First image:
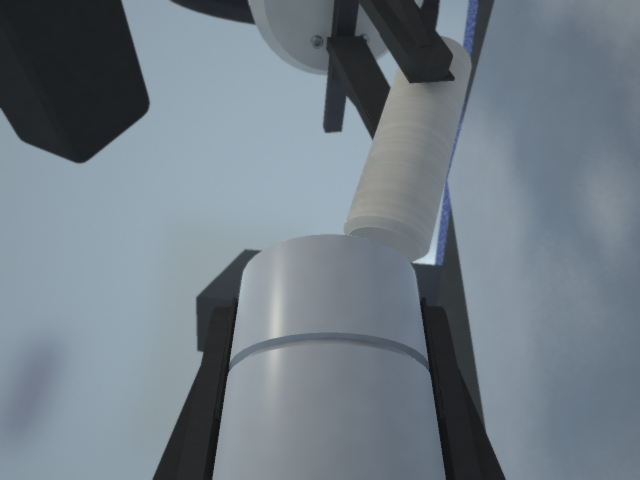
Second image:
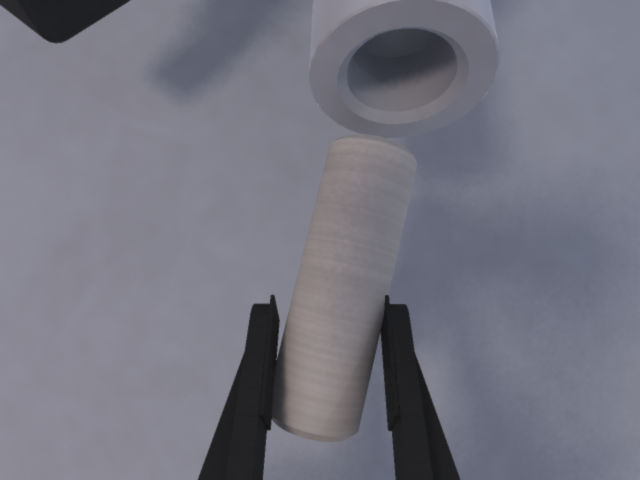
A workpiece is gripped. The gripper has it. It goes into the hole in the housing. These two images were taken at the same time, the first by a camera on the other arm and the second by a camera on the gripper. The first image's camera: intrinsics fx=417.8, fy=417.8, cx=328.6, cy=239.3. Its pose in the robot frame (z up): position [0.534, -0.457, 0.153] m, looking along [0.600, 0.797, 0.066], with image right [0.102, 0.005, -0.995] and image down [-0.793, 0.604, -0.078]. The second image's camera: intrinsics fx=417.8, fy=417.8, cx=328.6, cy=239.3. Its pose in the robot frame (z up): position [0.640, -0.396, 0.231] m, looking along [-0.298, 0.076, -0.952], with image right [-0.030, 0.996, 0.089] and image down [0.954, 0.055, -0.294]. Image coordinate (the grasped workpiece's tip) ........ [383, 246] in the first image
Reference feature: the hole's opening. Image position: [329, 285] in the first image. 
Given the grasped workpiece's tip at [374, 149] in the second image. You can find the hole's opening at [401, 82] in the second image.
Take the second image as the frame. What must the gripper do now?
Swing the workpiece's rear end 15 deg right and 15 deg toward the camera, pivoting on its leading end. Shift the workpiece 6.5 mm right and 11.4 mm toward the camera. Then slide it straight in.

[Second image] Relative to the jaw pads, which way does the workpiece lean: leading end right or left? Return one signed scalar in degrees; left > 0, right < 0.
-13
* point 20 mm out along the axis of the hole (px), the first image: [329, 217]
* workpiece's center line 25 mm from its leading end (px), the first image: [407, 162]
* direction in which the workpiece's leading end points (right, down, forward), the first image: [-0.30, 0.86, -0.42]
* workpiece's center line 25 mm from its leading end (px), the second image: [349, 255]
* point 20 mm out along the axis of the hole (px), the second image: [406, 162]
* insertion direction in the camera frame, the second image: [0.02, -0.92, 0.39]
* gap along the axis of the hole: 8.3 mm
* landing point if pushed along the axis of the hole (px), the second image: [373, 120]
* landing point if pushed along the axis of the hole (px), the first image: [386, 277]
